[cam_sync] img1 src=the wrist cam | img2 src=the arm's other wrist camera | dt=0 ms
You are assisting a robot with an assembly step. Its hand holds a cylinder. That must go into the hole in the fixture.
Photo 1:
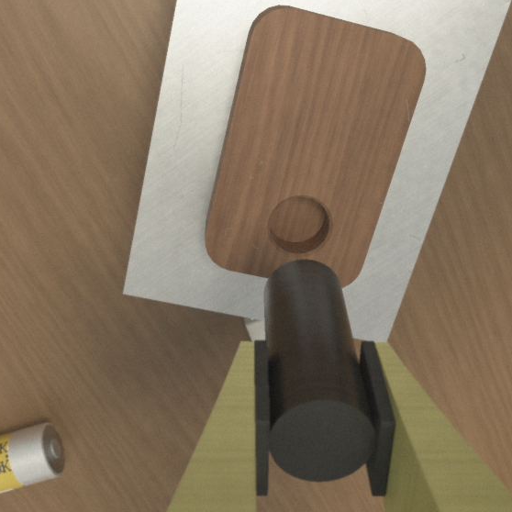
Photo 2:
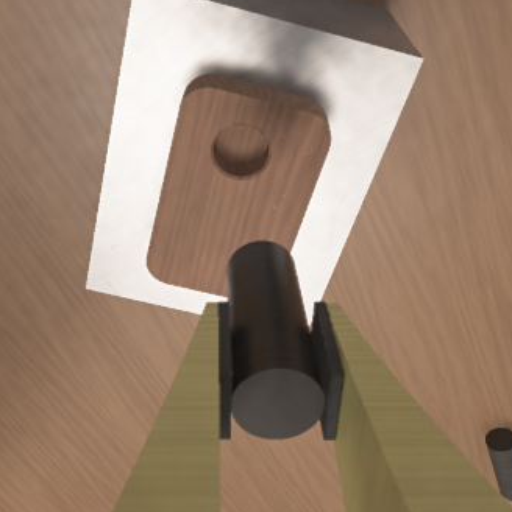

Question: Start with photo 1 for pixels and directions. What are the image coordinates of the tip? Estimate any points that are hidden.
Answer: (302, 294)
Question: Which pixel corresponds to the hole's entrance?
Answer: (300, 226)
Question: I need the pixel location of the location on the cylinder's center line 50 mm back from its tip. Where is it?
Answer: (321, 439)
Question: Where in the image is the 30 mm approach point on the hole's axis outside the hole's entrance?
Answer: (313, 264)
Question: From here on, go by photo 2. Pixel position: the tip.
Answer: (261, 271)
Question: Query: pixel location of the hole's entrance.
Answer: (240, 152)
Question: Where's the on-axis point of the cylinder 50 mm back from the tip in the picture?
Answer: (277, 402)
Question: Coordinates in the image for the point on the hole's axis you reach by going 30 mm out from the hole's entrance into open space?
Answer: (238, 194)
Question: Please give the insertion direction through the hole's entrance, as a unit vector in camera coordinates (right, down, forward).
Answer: [0.05, -0.56, 0.83]
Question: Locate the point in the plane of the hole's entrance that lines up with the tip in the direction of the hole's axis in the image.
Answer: (260, 168)
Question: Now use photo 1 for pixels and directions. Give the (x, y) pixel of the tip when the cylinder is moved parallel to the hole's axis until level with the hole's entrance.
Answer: (279, 209)
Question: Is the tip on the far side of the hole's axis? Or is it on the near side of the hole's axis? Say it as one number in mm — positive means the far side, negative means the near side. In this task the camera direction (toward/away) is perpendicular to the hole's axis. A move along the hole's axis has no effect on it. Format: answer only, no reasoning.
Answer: -7.6
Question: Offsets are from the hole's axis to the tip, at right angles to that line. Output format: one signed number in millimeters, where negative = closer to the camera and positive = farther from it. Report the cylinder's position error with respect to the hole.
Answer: -7.6
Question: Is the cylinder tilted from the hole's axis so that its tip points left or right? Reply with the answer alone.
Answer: right
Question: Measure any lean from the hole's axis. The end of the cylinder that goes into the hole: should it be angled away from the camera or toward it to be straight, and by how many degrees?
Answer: Away from the camera, 3.1°
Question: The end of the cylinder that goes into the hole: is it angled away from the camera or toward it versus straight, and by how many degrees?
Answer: Toward the camera, 3.1°
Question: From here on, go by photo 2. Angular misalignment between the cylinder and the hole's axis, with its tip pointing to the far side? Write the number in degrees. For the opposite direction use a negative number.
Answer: 4.2
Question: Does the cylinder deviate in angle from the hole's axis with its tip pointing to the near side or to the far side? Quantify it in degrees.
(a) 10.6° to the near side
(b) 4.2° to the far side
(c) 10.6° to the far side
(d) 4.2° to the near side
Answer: b
